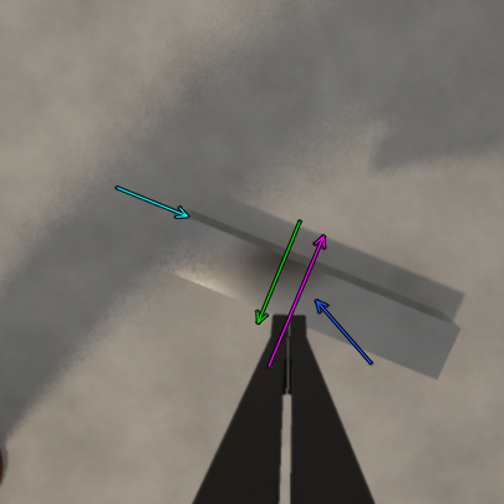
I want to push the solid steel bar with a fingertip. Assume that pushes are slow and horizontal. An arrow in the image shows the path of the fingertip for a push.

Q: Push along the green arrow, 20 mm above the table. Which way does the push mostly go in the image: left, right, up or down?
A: down

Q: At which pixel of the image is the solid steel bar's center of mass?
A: (307, 290)

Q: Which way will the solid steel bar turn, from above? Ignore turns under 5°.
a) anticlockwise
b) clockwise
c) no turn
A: a
